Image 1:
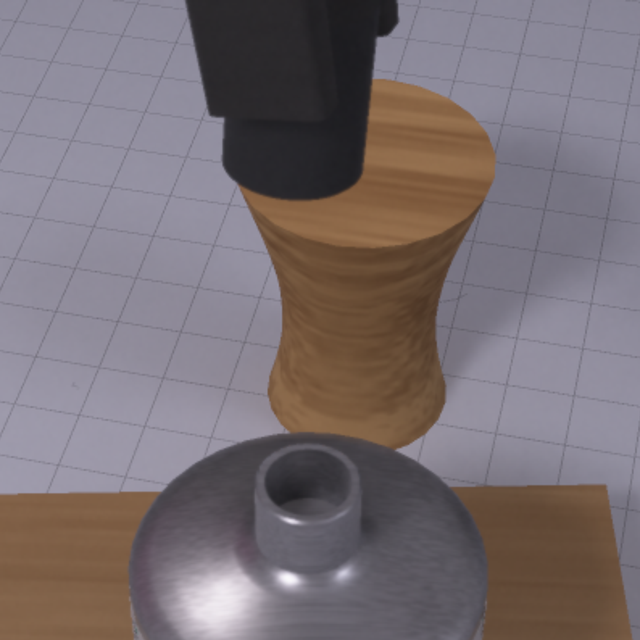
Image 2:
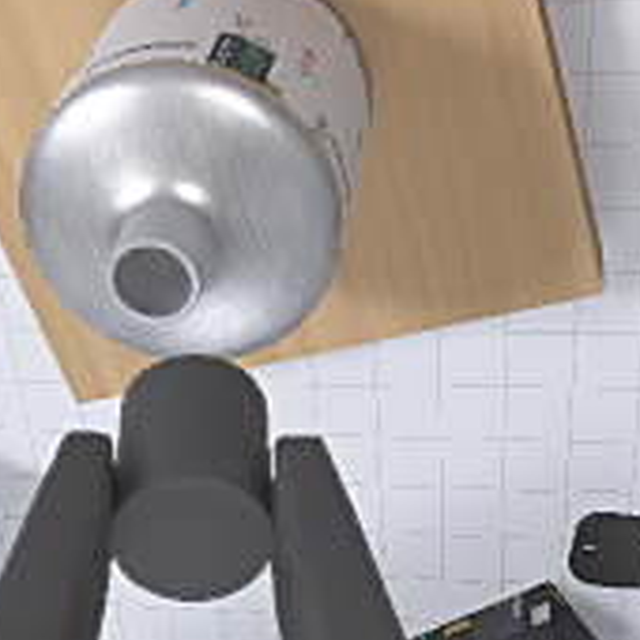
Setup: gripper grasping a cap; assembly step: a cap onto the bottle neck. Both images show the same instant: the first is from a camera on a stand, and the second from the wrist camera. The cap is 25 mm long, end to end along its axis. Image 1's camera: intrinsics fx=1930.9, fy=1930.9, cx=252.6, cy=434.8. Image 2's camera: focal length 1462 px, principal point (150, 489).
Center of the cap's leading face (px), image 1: (292, 164)
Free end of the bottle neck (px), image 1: (308, 482)
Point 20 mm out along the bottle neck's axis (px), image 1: (308, 389)
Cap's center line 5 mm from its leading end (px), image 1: (295, 132)
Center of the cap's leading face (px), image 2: (194, 415)
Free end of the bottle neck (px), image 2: (152, 282)
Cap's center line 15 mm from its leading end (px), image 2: (192, 486)
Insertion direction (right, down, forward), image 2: [0.21, -0.60, 0.77]
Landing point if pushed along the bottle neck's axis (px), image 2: (251, 246)
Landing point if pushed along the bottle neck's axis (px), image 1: (293, 395)
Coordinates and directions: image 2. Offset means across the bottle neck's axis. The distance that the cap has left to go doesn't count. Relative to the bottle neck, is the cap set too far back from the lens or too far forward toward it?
Too far forward toward the lens, 13 mm.
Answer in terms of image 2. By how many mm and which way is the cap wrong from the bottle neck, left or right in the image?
13 mm right
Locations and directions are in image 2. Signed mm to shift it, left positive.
13 mm
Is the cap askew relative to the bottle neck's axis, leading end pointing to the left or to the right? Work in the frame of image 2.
Left
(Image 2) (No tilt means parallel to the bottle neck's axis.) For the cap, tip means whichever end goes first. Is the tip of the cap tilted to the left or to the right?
The tip is tilted to the left.
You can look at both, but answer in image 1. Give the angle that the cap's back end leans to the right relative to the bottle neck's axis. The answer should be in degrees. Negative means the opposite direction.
+4.0
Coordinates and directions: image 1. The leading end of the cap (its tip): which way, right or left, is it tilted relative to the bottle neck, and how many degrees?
Left, 4.0°
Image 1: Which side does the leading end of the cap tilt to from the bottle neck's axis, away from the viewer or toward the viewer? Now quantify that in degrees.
9.7° toward
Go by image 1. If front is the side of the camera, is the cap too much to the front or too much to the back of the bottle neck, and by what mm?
Too much to the back, 18 mm.
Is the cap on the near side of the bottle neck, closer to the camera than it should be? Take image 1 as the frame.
No
